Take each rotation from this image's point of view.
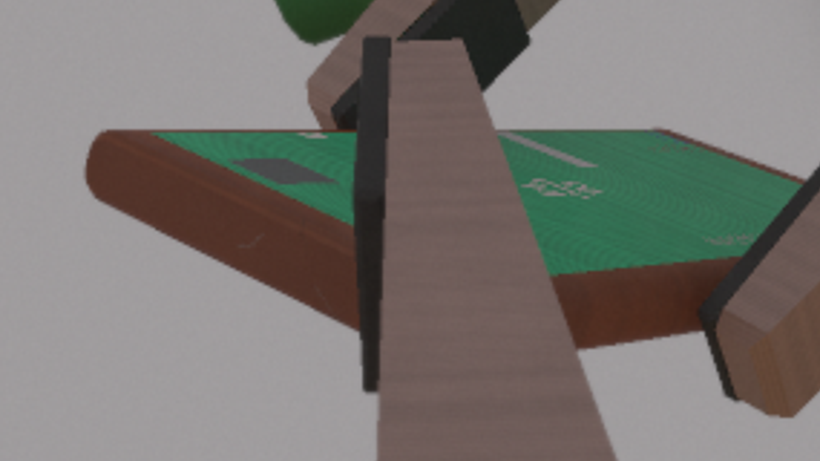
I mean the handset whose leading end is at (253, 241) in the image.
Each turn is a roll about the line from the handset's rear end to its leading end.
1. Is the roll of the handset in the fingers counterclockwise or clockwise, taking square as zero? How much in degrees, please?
5° counterclockwise
